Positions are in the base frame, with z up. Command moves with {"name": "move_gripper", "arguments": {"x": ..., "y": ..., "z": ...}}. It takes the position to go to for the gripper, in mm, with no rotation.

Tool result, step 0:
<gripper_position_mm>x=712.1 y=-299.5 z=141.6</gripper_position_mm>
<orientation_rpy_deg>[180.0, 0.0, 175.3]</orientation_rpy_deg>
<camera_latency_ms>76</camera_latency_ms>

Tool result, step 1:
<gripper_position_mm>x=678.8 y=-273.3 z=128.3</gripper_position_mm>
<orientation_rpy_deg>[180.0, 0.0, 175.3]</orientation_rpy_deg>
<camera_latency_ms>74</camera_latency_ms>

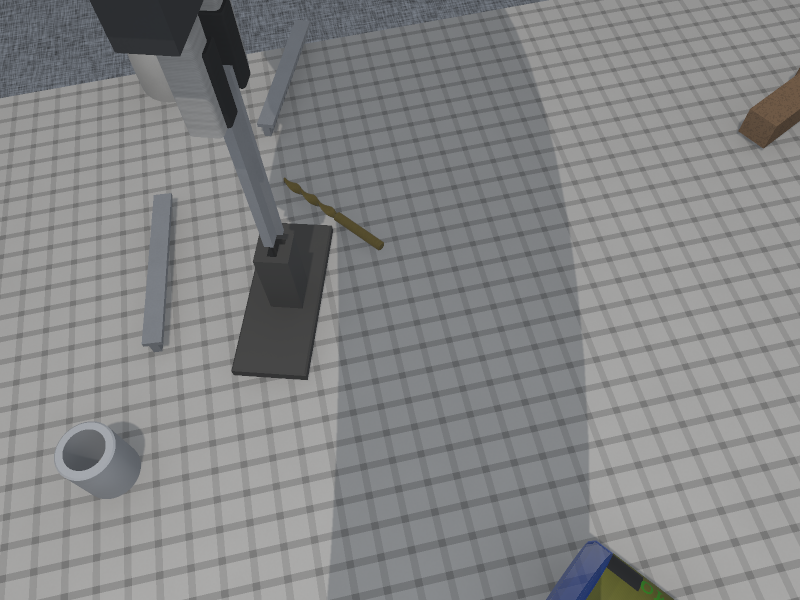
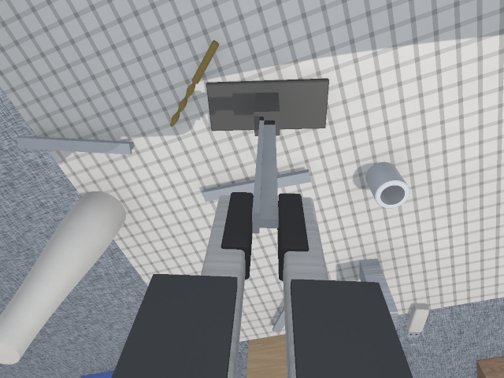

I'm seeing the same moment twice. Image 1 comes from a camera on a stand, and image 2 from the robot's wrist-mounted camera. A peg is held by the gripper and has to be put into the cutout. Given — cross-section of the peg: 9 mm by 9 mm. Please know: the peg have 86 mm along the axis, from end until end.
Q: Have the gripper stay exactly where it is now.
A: {"name": "move_gripper", "arguments": {"x": 678.8, "y": -273.3, "z": 128.3}}
